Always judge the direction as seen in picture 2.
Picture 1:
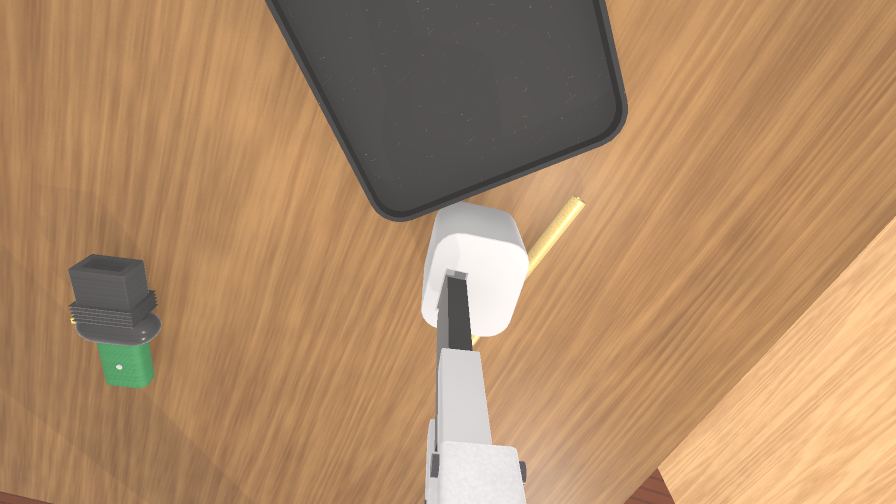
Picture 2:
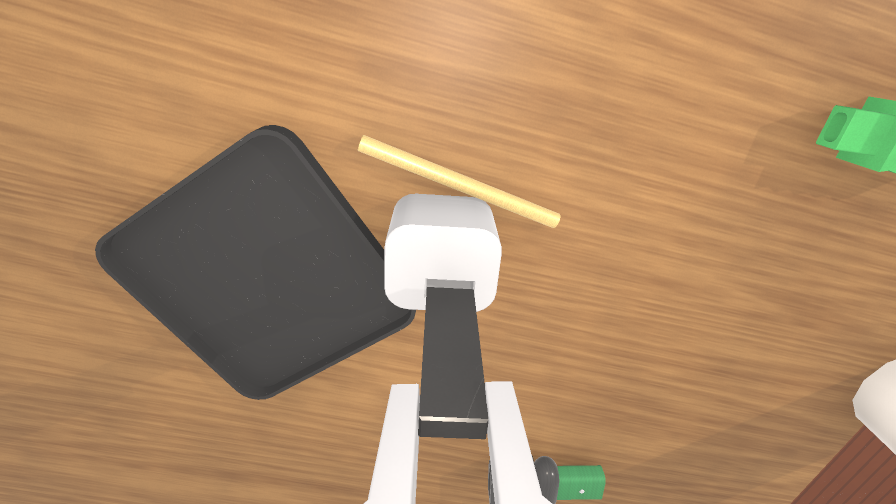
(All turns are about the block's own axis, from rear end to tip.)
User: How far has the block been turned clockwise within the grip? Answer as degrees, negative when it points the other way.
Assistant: 5
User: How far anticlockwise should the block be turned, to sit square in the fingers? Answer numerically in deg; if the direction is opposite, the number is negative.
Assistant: 5
